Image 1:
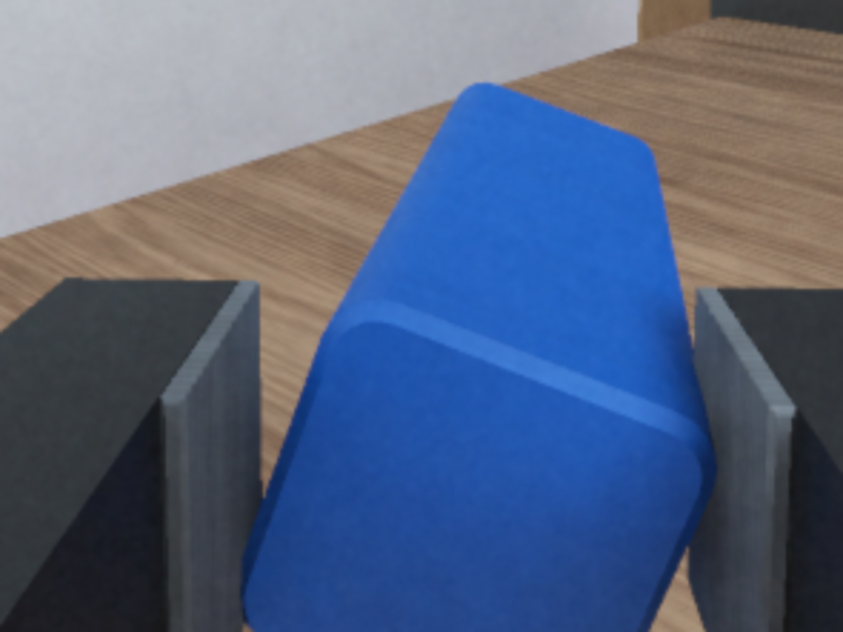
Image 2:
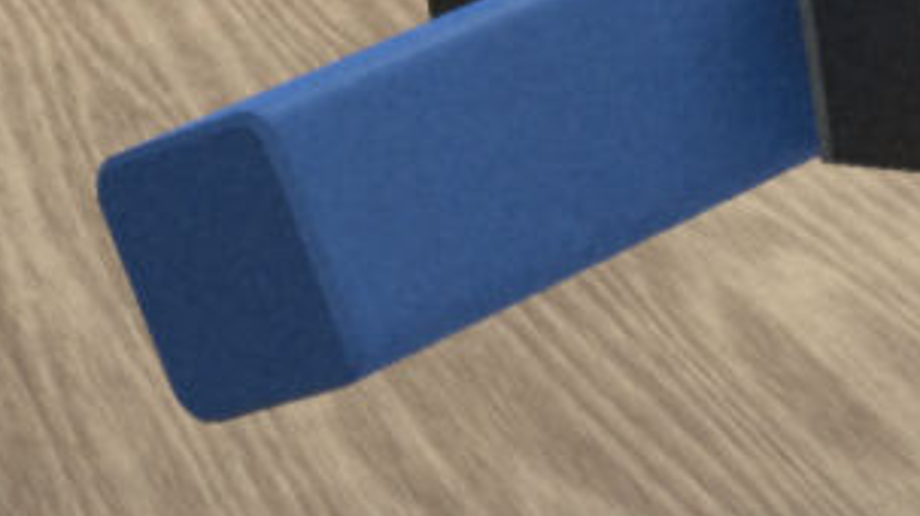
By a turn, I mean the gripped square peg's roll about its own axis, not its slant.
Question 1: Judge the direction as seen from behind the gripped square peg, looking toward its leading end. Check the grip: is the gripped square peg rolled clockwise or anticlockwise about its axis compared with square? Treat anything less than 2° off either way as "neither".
clockwise
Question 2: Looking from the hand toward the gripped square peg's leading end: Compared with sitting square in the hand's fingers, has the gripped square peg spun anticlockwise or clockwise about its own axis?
clockwise
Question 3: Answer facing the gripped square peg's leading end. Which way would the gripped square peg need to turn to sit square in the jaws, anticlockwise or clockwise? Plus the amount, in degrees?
clockwise, 20°
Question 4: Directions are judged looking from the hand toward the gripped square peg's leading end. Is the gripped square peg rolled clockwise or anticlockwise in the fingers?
clockwise
